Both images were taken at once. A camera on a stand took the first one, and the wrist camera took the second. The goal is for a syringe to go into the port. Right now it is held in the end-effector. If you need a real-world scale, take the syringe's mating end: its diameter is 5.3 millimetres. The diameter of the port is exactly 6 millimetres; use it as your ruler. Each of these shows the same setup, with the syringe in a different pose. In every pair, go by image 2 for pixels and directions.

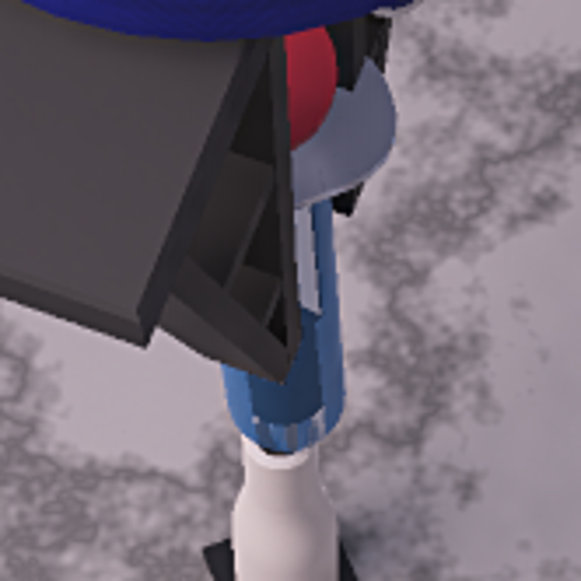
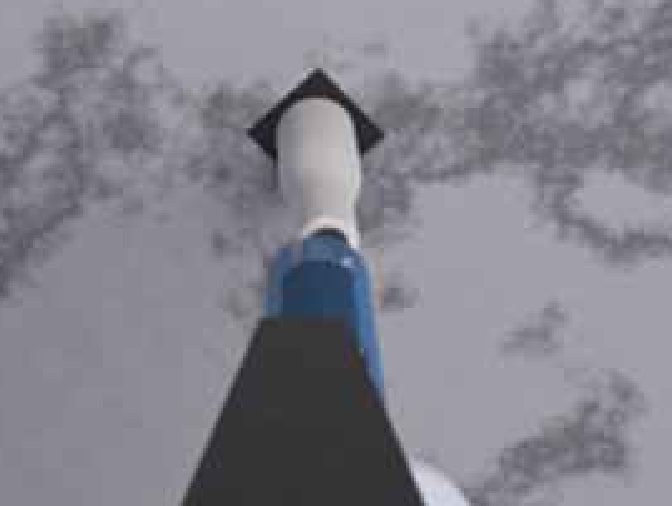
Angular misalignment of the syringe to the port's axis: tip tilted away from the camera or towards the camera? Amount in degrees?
away, 8°
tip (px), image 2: (317, 248)
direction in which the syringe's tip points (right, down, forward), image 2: [0.00, -0.31, 0.95]
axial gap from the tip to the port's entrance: 0.5 mm

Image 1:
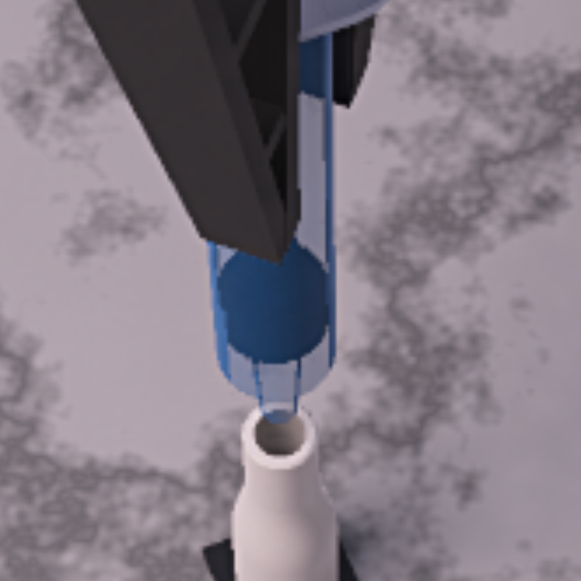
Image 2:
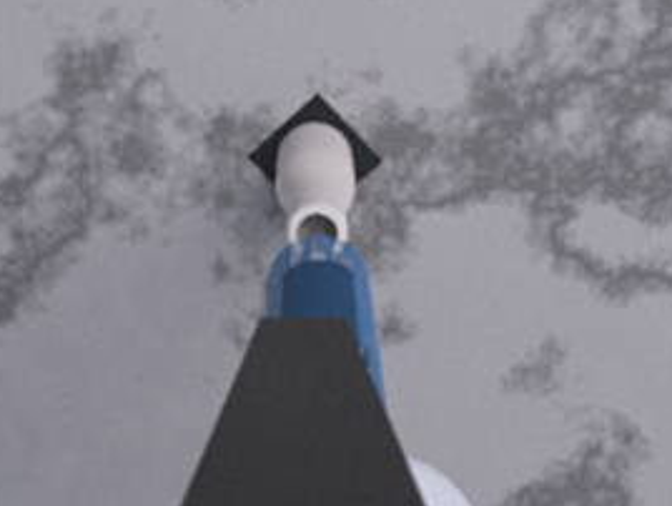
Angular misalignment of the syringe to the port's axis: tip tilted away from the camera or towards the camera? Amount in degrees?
0°
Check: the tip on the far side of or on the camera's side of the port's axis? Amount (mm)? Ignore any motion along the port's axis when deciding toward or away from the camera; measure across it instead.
0.0 mm
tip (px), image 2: (317, 248)
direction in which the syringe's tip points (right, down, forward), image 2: [0.00, -0.31, 0.95]
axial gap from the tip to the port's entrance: 6.7 mm

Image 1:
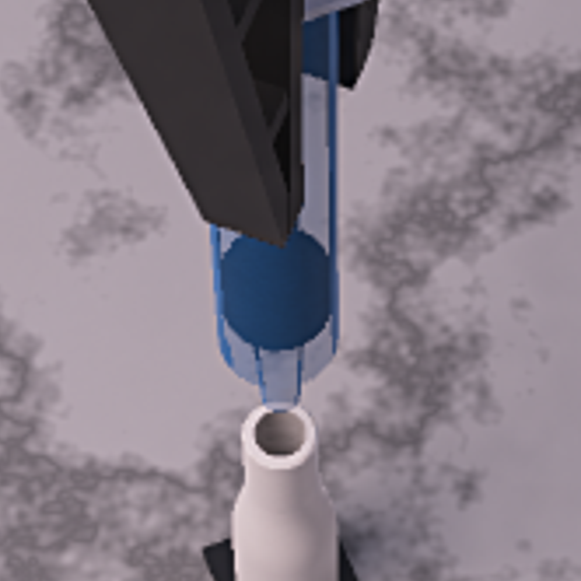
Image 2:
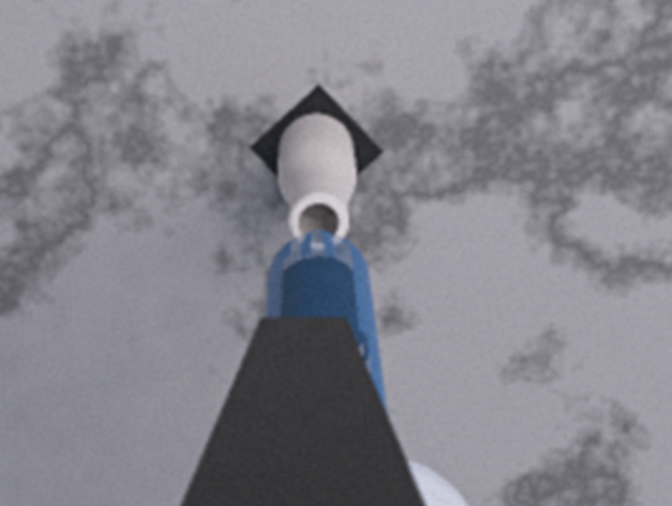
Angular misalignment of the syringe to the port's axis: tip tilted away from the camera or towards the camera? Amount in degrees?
0°
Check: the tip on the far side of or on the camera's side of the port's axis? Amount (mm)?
far side, 0.2 mm
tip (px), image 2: (317, 244)
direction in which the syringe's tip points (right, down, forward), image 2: [0.00, -0.32, 0.95]
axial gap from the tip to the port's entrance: 9.4 mm

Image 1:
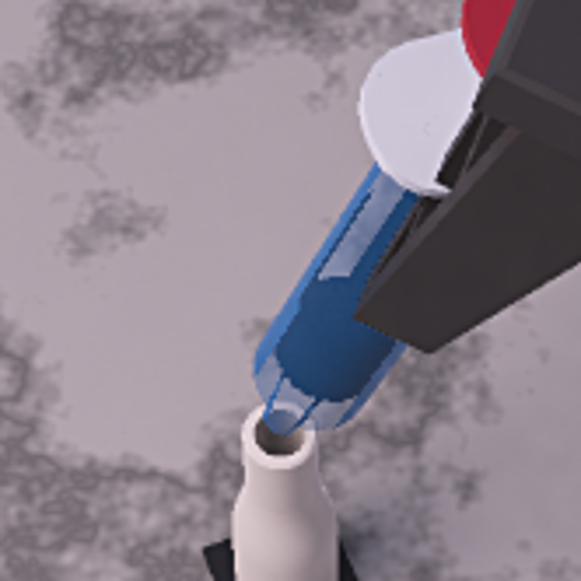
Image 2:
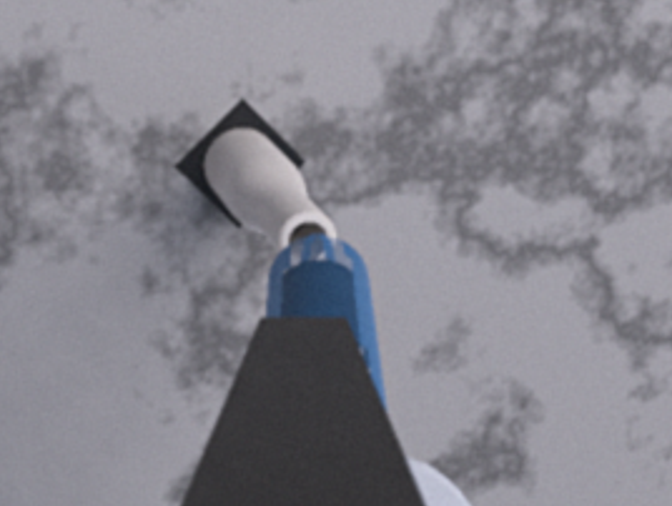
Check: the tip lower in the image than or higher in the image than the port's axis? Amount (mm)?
higher, 2.0 mm
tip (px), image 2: (317, 248)
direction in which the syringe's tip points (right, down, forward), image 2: [0.00, -0.31, 0.95]
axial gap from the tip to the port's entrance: 8.9 mm

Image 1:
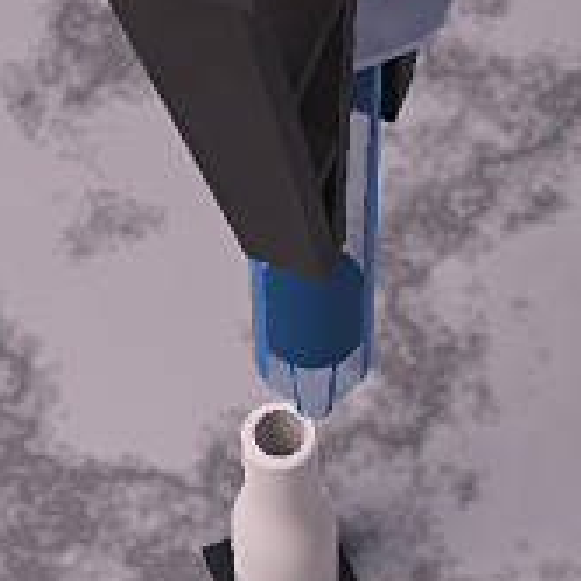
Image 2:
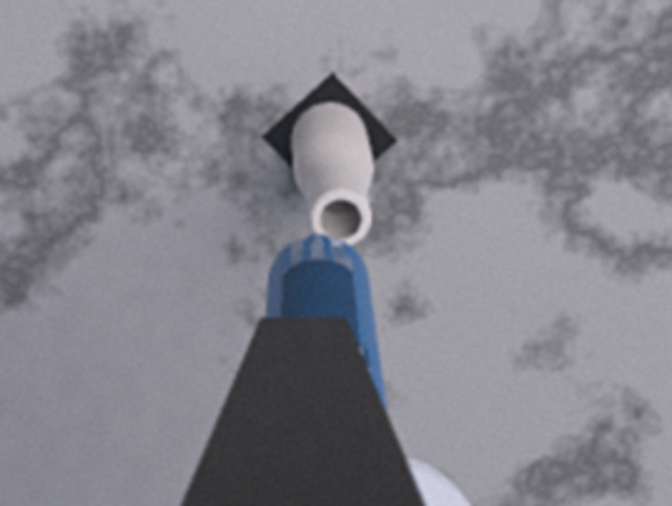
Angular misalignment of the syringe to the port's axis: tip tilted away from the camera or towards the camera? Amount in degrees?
away, 2°
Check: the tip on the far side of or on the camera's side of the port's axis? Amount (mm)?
far side, 1.5 mm
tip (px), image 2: (317, 248)
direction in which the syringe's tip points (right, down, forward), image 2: [0.00, -0.31, 0.95]
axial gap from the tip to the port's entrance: 6.5 mm
